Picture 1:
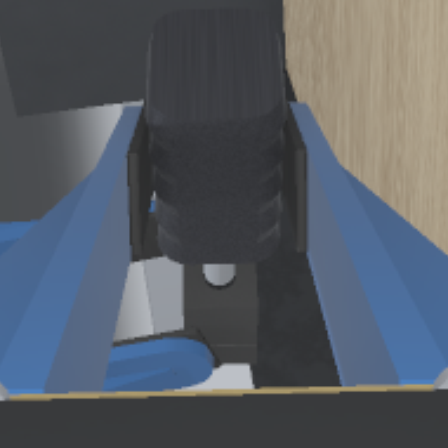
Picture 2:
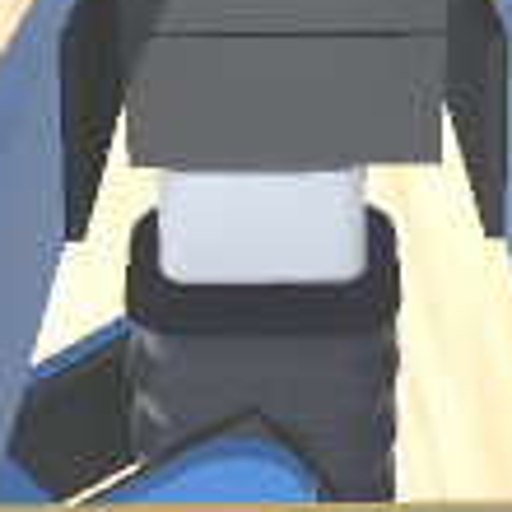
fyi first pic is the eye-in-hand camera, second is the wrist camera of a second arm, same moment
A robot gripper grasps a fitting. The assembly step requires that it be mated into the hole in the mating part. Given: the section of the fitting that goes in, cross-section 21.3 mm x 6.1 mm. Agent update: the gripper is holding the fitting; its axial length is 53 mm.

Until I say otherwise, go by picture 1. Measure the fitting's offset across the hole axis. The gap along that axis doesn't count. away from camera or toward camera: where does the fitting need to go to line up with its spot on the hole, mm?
away from camera, 2.3 mm
